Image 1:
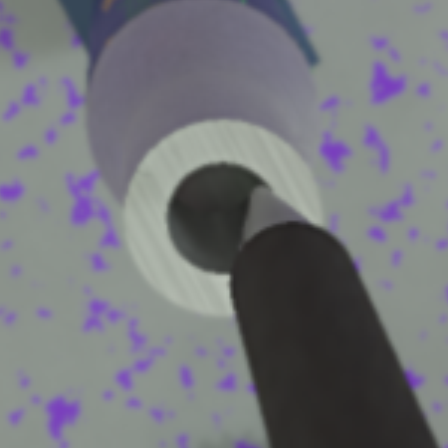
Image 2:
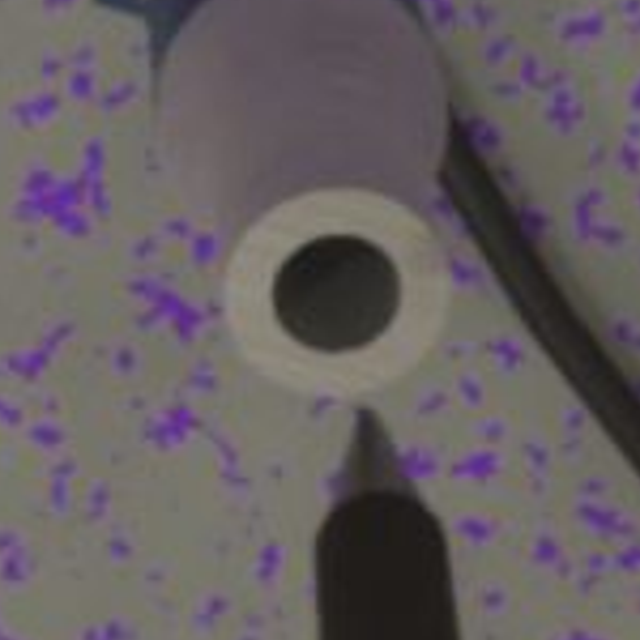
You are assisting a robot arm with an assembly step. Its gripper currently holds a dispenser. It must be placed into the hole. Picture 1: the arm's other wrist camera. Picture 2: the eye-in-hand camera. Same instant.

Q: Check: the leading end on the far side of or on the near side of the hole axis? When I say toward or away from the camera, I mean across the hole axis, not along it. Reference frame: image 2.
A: Far side
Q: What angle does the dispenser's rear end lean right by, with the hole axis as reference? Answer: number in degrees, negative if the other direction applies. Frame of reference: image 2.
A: -3
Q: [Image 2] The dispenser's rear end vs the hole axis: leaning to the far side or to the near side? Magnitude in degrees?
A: Near side, 1 deg
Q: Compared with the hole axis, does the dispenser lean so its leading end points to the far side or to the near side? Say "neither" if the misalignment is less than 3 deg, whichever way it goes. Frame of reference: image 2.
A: neither
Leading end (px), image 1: x=261, y=195
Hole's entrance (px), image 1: x=223, y=218
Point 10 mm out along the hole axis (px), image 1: x=230, y=254
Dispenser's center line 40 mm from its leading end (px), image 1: x=337, y=408
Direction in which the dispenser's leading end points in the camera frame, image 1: [0.00, -0.06, 1.00]
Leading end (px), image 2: x=367, y=417
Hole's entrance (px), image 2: x=336, y=294
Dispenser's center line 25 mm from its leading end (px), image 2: x=384, y=590
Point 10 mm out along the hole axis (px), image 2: x=348, y=352
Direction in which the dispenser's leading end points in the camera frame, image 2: [0.05, -0.45, 0.89]
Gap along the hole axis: 10.2 mm
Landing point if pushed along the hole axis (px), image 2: x=355, y=356
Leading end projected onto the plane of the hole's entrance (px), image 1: x=252, y=162
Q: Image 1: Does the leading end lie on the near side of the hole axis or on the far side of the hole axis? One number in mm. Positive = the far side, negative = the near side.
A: -3.9
